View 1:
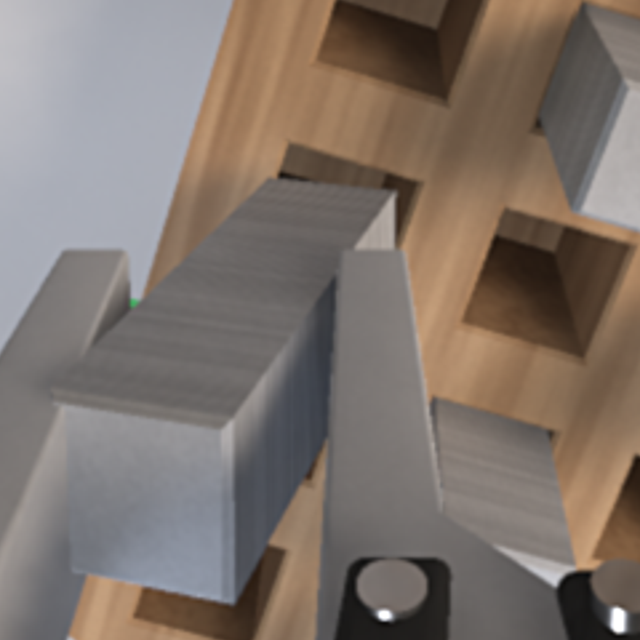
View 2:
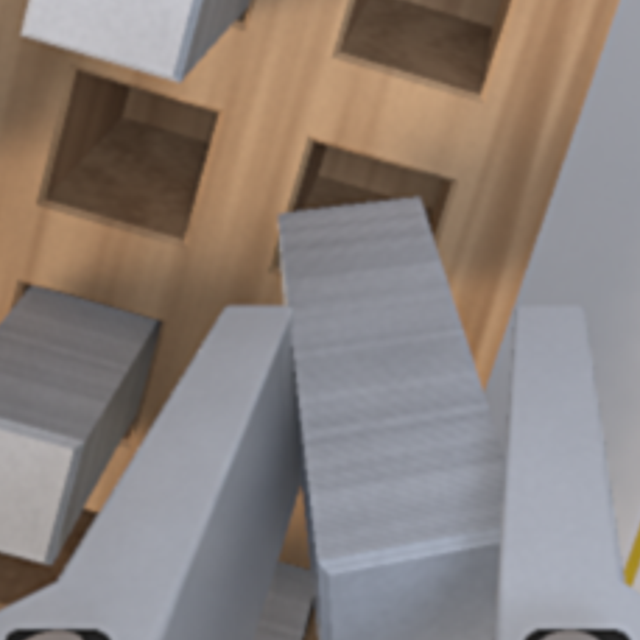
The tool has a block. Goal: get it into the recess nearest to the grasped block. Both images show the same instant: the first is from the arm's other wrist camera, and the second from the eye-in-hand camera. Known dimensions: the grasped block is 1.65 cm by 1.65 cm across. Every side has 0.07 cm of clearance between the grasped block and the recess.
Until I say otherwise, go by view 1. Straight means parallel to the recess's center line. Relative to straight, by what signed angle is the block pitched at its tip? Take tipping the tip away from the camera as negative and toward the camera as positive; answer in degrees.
-5°
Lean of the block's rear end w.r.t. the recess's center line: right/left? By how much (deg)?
15° left
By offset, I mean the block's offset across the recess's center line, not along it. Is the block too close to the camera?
Yes.
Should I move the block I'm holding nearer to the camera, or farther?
I should move it farther.
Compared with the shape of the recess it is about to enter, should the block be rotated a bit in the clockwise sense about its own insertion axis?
Yes
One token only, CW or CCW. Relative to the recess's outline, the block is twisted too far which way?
CCW
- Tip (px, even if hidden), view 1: (332, 244)
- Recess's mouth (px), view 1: (333, 224)
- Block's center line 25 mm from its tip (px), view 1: (263, 334)
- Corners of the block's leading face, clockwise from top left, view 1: (276, 182), (390, 194), (389, 308), (276, 293)
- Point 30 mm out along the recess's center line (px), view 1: (323, 355)
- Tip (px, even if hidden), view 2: (351, 262)
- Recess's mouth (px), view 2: (362, 227)
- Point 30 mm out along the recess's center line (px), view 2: (319, 354)
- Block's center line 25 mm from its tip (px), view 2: (378, 394)
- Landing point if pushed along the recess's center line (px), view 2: (361, 235)
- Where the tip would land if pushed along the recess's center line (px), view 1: (334, 216)
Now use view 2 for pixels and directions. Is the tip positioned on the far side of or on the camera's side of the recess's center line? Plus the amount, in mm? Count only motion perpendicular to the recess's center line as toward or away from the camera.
1 mm to the far side
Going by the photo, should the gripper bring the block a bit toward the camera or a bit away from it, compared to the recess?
A bit toward the camera, 1 mm.
